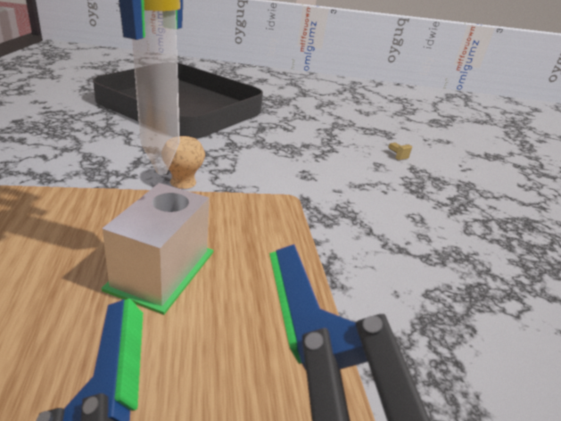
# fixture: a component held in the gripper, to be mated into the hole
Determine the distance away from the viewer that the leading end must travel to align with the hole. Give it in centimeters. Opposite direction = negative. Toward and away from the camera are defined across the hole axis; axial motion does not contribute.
0.11
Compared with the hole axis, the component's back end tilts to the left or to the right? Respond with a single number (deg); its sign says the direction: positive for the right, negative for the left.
-1.5
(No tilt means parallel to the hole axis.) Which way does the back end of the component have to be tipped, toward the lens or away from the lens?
Toward the lens
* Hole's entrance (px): (170, 202)
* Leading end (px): (162, 172)
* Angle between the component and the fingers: 2.2 degrees
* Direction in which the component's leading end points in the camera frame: [-0.05, 0.84, 0.54]
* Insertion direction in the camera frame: [-0.08, 0.82, 0.56]
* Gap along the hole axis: 2.60 cm
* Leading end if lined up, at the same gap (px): (170, 171)
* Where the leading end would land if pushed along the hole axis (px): (162, 202)
